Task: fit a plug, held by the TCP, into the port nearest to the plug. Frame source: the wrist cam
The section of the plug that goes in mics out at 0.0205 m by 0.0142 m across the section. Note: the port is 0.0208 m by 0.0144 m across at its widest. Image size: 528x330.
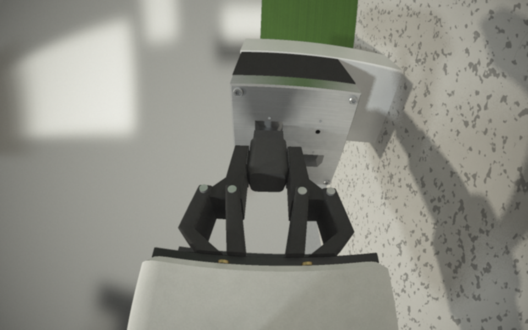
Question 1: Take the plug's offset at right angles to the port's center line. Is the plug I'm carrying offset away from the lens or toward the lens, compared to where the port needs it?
It's offset away from the lens.
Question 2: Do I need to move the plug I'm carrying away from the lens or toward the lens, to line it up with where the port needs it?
I need to move it toward the lens.
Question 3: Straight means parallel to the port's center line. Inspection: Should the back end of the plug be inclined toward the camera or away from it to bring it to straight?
The back end should be inclined 2° away from the camera.
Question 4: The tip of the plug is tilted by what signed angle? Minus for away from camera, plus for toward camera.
-2°
